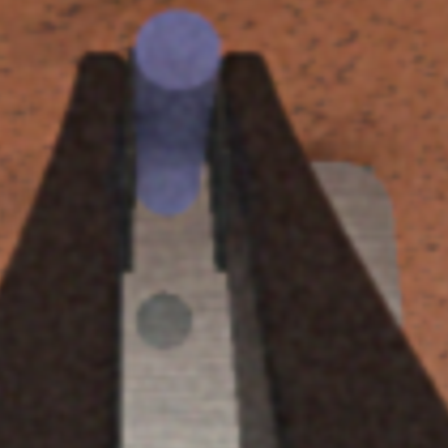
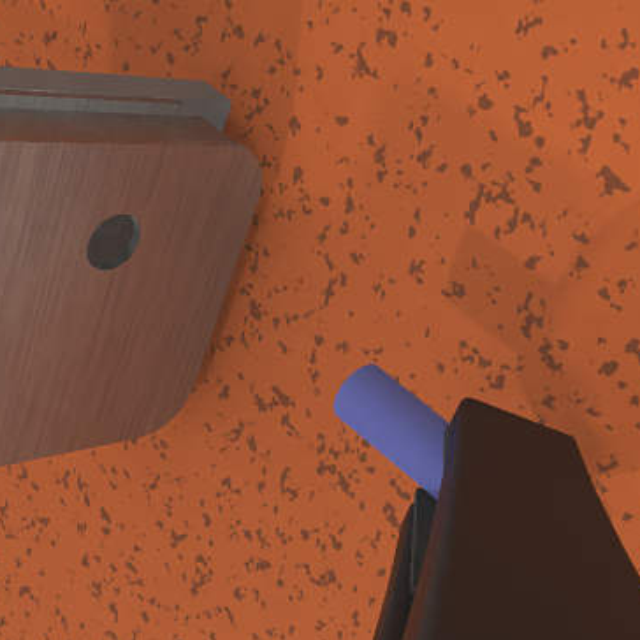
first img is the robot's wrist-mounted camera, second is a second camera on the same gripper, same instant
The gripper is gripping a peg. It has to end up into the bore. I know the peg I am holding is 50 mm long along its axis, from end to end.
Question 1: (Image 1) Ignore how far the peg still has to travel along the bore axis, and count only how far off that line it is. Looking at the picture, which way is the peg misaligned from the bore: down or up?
Up
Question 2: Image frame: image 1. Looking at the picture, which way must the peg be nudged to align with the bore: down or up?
Down
